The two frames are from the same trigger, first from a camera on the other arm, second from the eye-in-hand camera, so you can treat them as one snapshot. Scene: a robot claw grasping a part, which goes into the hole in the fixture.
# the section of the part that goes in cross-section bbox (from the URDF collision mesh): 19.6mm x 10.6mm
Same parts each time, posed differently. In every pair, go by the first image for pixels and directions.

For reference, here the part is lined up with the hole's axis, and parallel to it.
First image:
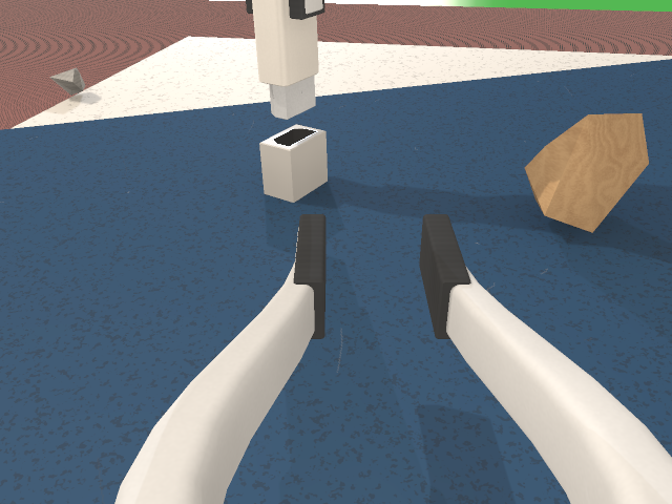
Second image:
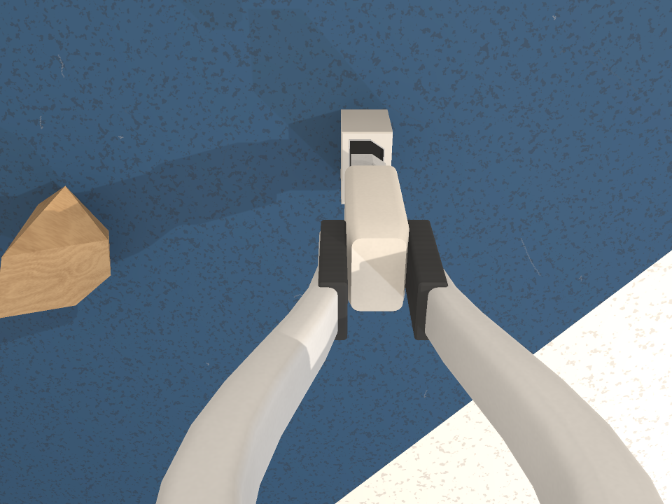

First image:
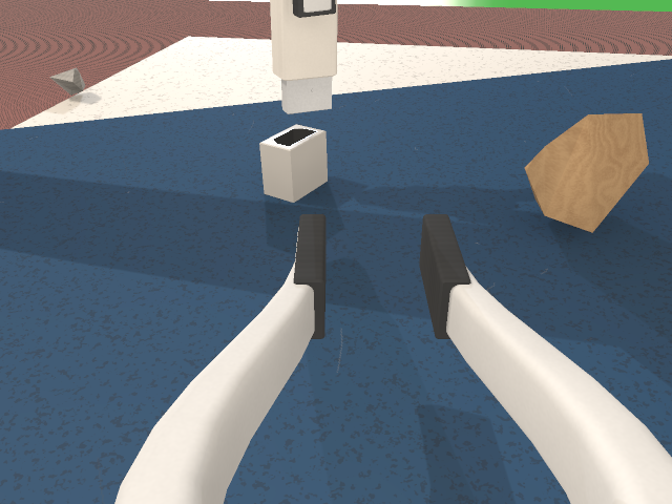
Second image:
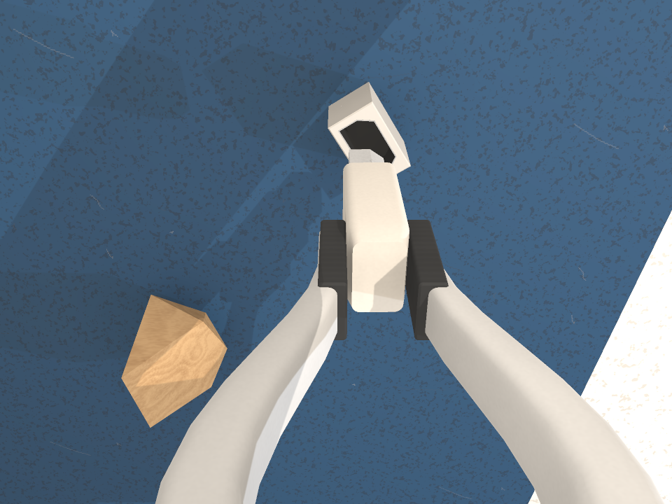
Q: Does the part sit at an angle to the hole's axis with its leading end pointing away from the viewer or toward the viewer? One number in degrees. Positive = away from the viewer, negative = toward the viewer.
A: -1.9
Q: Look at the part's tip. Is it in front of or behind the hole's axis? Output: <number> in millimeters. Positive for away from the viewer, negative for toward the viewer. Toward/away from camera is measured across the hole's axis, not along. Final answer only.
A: 0
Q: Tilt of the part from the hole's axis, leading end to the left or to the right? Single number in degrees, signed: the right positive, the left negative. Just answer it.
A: -2.1
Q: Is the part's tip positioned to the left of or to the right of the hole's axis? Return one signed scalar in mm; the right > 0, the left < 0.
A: 6
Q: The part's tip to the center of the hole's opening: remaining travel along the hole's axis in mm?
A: 12 mm

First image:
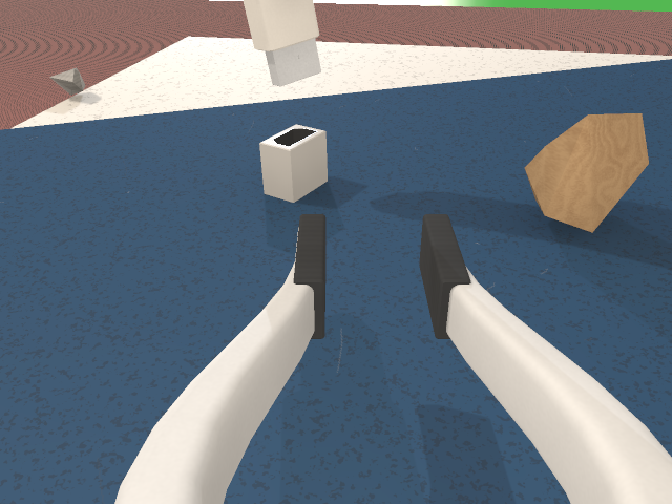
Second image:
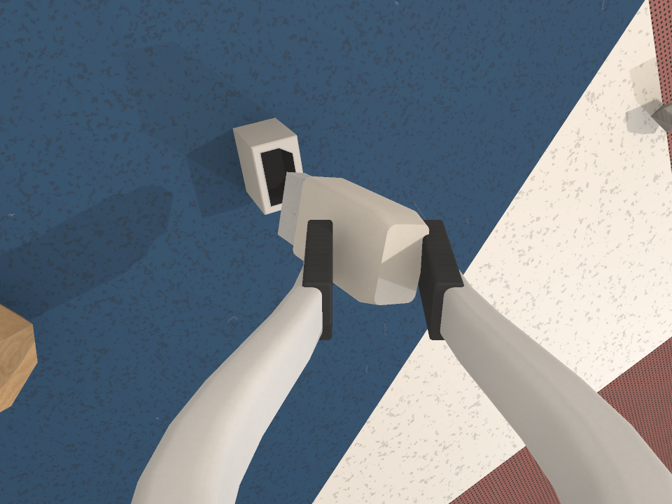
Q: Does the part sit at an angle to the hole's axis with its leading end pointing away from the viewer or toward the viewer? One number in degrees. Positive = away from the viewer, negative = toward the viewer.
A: -2.9
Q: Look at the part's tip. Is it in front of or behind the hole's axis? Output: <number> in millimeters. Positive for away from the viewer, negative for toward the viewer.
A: -3
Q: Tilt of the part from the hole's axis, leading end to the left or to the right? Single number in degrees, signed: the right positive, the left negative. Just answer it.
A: 8.5
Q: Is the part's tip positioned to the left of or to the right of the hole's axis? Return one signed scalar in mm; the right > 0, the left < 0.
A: 2
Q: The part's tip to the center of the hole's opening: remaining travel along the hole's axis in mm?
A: 26 mm

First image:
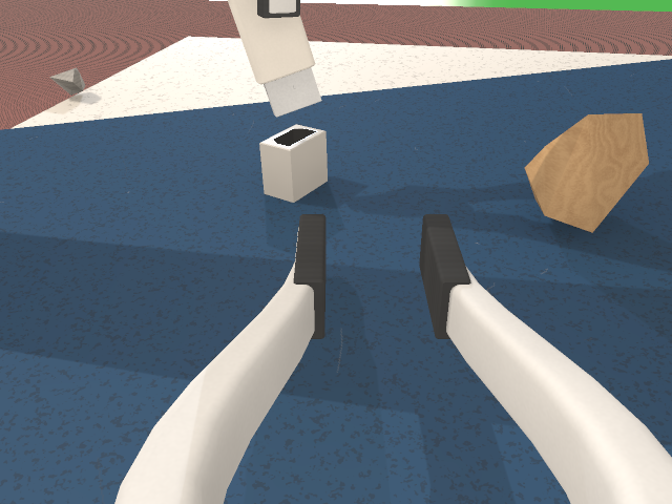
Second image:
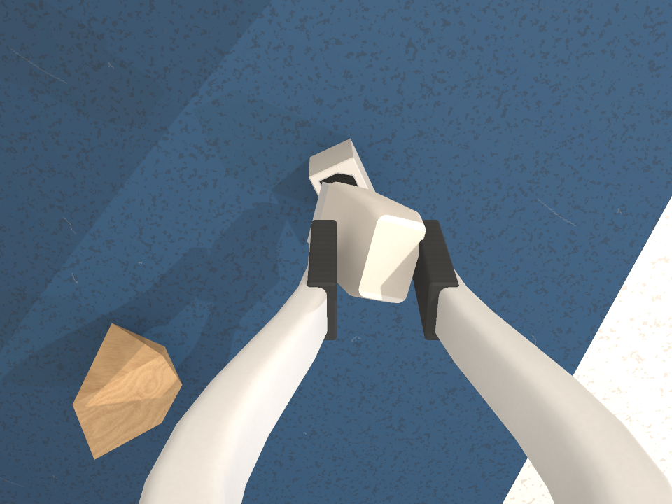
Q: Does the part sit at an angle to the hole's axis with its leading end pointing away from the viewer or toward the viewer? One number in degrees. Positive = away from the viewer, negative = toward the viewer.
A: -9.6
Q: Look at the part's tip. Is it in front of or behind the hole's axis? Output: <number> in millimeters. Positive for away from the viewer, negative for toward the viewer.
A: -5
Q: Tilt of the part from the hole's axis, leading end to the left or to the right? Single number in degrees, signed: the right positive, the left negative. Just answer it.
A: 15.3
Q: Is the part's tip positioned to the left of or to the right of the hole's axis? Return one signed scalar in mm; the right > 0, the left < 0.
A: 2
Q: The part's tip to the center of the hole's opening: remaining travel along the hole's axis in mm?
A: 14 mm
